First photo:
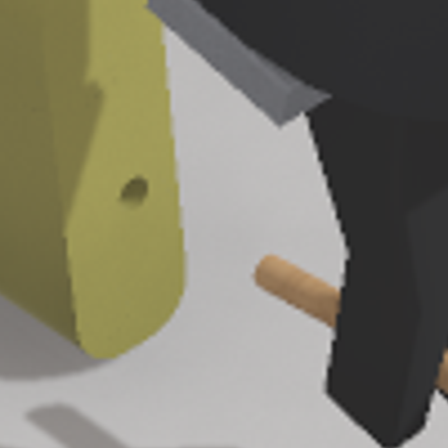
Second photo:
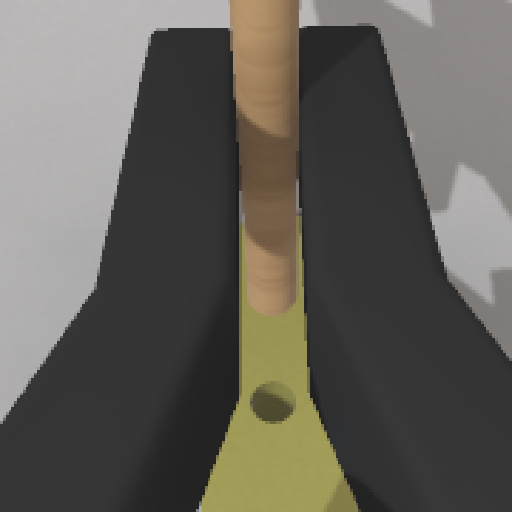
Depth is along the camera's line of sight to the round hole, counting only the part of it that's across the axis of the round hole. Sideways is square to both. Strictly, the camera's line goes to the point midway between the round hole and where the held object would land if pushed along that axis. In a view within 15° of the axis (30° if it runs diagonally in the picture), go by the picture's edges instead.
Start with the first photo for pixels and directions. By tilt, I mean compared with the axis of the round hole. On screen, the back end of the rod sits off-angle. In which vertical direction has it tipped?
Up
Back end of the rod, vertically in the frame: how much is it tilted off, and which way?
2°, up
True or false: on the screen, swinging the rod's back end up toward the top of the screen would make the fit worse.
True
